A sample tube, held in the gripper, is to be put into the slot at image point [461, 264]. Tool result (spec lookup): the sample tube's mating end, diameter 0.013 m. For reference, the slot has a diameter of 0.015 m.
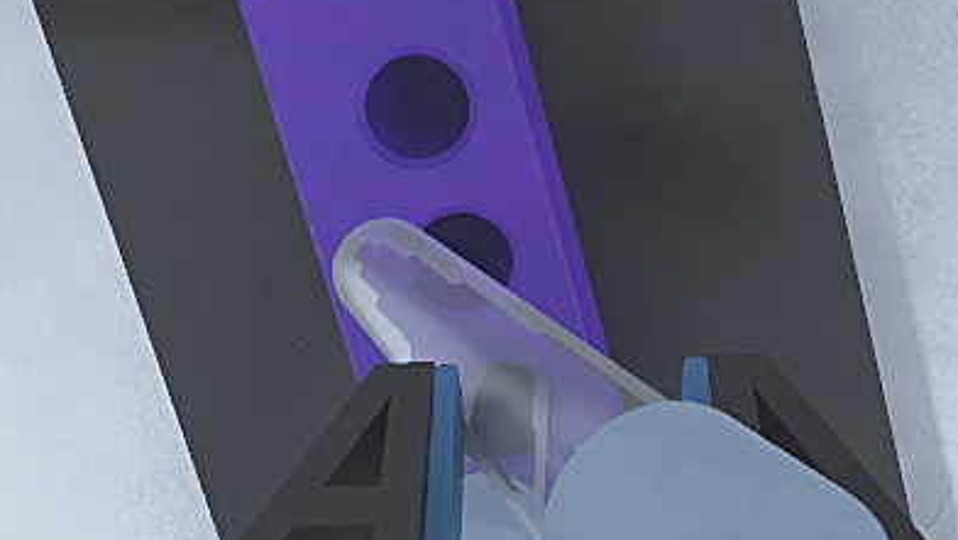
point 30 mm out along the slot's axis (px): (440, 323)
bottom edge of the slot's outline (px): (462, 314)
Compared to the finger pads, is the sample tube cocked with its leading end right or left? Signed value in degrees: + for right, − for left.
-20
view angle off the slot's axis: 14 degrees
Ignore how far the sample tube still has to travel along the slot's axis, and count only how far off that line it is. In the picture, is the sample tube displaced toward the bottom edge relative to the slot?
No
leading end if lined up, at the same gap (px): (443, 315)
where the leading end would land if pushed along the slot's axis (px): (410, 224)
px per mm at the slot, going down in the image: 6.7
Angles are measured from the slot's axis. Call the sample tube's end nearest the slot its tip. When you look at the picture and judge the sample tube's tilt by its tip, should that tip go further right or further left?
The tip should go further right.
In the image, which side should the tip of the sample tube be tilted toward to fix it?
Right
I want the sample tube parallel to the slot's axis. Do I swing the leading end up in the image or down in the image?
up
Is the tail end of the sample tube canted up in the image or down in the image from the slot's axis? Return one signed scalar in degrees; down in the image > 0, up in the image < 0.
-2
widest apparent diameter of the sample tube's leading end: 96 px
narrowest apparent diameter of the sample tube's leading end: 91 px
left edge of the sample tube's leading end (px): (336, 272)
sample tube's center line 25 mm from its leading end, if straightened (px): (349, 326)
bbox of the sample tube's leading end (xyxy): [336, 222, 430, 315]
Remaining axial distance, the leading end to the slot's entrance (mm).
Can't tell exactly from nearly end-on: about 23 to 42 mm. A look from the side would help.
